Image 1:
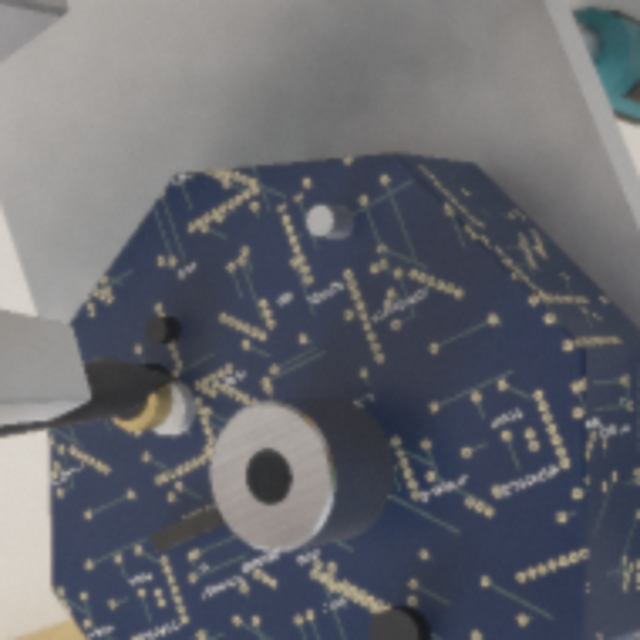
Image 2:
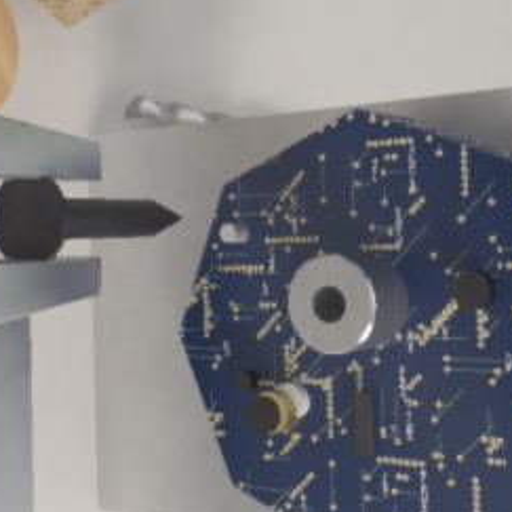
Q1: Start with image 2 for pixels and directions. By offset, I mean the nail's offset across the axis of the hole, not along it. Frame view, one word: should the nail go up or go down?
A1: down
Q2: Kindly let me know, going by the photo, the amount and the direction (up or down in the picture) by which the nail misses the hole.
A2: Up, 14.0 mm
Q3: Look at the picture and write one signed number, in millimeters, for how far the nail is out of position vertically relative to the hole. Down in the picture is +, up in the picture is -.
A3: -14.0 mm
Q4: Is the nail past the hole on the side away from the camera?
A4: Yes
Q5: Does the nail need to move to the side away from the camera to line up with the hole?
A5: No
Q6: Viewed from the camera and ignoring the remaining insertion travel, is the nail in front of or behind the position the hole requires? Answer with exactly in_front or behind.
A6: behind
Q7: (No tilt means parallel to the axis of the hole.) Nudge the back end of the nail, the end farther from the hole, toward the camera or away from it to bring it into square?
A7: Away from it
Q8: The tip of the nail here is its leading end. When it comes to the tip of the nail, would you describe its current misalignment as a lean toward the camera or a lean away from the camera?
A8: Away
